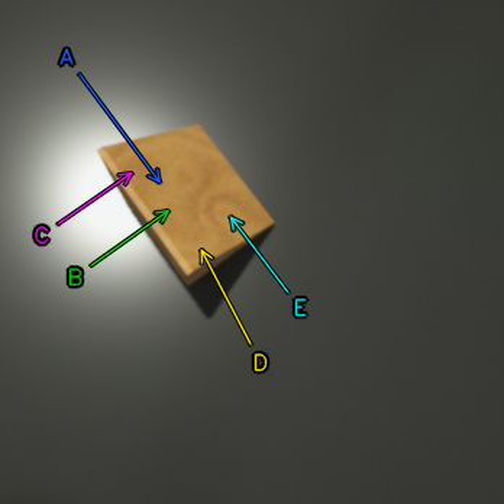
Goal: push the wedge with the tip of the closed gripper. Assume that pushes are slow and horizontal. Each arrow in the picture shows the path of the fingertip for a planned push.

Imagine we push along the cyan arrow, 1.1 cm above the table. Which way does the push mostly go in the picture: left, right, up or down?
up

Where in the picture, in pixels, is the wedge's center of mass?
(180, 204)

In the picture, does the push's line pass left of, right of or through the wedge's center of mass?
Right of it

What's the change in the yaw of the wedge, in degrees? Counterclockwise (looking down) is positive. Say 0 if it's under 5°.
16
